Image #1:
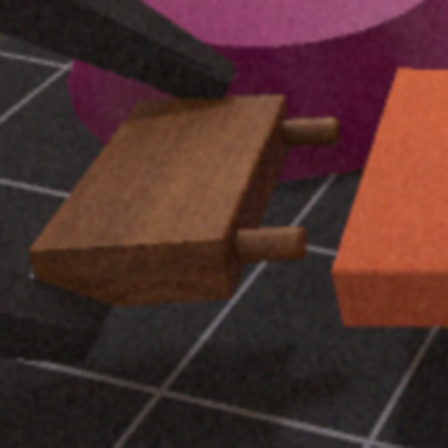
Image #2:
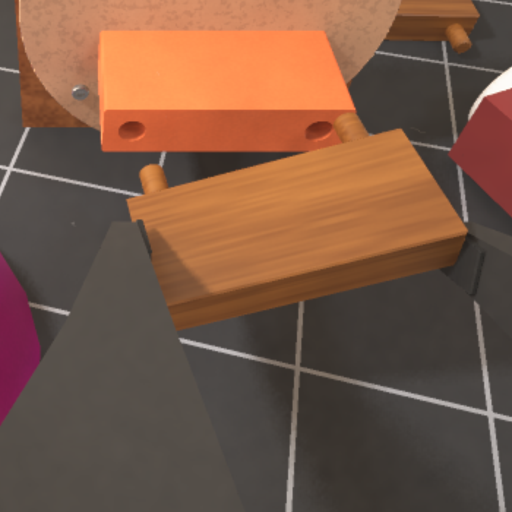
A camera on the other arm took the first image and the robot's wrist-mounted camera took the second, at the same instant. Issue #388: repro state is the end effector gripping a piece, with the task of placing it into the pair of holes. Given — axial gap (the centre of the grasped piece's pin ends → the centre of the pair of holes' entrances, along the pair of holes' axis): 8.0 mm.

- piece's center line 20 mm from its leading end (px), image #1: (205, 187)
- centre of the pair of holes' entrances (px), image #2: (225, 131)
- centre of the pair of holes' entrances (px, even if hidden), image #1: (374, 186)
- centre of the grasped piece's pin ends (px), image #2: (246, 145)
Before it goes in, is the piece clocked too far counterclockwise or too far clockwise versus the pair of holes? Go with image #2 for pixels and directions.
counterclockwise
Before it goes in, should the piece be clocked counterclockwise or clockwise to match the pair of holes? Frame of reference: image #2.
clockwise
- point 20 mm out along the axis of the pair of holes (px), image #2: (239, 196)
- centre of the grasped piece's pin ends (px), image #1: (323, 181)
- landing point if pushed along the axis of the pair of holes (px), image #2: (240, 120)
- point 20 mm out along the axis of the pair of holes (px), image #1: (263, 183)
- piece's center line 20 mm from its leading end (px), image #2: (275, 214)
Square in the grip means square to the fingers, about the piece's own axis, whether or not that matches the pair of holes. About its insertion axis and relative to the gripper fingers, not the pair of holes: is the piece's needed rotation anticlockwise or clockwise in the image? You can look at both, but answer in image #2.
clockwise
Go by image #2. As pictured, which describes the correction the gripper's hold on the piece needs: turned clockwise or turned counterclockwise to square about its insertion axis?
It needs to be turned clockwise.
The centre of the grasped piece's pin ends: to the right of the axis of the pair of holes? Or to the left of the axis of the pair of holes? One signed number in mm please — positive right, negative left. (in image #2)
4
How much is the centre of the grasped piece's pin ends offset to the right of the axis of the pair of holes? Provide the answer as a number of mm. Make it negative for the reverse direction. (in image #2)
4
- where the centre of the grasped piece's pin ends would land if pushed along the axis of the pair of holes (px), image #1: (368, 182)
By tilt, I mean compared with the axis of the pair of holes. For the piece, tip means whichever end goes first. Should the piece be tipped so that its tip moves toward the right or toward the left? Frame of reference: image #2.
Its tip should move toward the right.
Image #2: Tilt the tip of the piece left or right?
Right
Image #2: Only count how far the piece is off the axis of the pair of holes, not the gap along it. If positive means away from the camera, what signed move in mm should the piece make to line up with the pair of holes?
+2 mm
